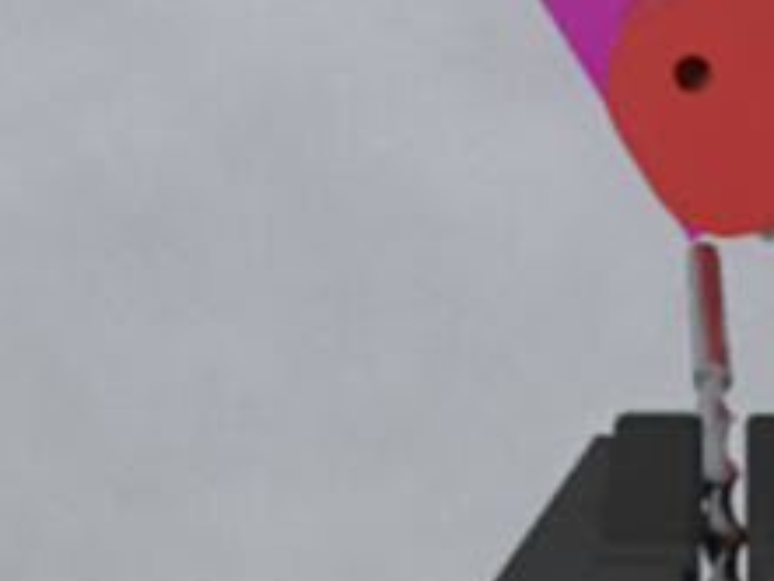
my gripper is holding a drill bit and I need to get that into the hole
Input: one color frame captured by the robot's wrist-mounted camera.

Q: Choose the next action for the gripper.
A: Swing the drill bit's rear end 3° to the left and 4° nearer to the camera, pivoting on its leading end. Shift the drill bit 2.1 mm to the left and 18.4 mm nearer to the camera. Then slide it straight in.
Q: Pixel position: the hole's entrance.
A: (693, 74)
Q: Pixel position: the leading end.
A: (702, 255)
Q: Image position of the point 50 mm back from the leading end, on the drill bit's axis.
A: (722, 505)
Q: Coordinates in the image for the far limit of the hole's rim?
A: (691, 93)
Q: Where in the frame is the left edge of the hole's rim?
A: (673, 73)
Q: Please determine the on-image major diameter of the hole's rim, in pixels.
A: 39 px
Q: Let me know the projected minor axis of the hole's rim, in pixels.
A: 38 px
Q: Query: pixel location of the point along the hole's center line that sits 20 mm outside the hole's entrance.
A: (688, 124)
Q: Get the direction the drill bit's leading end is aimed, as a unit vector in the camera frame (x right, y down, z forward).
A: [-0.07, -0.50, 0.86]
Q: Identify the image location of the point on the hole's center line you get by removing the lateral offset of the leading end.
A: (692, 83)
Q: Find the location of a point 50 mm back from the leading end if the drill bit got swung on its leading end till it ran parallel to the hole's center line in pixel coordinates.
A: (694, 466)
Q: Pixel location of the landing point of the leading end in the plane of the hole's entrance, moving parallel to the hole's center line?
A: (703, 243)
